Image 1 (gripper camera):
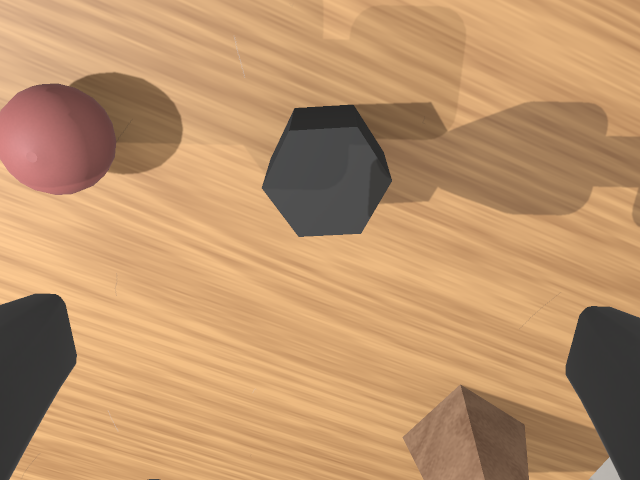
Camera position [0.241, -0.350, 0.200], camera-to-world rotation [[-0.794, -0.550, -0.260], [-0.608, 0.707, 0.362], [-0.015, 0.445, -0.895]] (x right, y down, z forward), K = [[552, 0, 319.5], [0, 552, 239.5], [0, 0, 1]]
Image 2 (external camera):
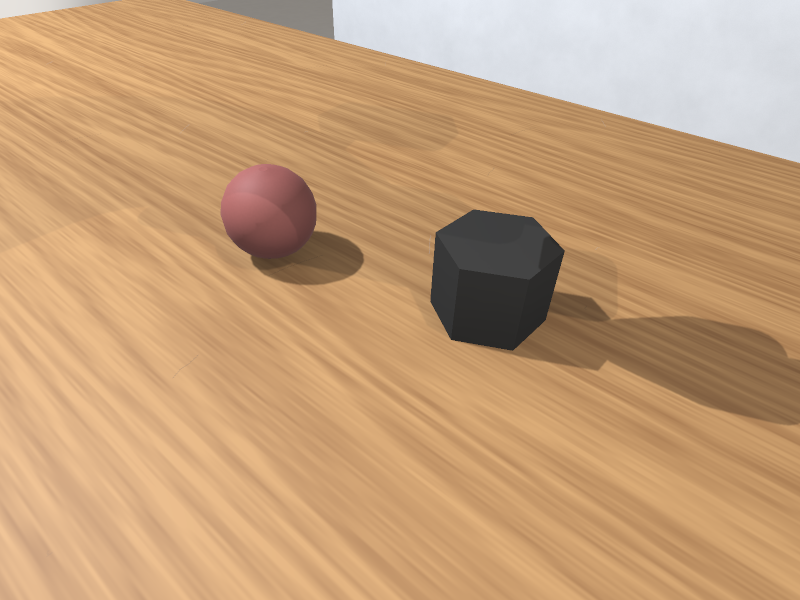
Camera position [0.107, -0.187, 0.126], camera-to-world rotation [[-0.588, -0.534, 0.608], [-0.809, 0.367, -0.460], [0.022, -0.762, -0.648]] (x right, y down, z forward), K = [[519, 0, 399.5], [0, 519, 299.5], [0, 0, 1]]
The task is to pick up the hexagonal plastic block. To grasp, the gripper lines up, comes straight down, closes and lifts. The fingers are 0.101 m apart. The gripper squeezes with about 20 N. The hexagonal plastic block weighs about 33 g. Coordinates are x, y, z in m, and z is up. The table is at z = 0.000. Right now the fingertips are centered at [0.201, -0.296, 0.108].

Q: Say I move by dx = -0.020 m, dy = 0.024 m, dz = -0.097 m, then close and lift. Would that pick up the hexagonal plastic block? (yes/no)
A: no

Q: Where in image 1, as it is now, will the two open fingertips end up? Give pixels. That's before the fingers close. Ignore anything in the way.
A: [196, 246] and [459, 252]

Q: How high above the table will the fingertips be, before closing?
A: 0.011 m

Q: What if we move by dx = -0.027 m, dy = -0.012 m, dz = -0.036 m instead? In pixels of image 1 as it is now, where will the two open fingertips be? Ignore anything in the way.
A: [241, 271] and [622, 279]

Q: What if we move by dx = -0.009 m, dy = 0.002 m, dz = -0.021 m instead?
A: [139, 300] and [557, 310]

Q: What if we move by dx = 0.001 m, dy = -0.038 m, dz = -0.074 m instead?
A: [231, 97] and [572, 104]

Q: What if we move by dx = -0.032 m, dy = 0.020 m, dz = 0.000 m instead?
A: [160, 456] and [600, 467]

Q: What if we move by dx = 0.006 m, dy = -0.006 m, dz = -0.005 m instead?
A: [66, 281] and [565, 293]

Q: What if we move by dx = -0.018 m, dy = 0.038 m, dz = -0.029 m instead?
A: [110, 389] and [468, 398]
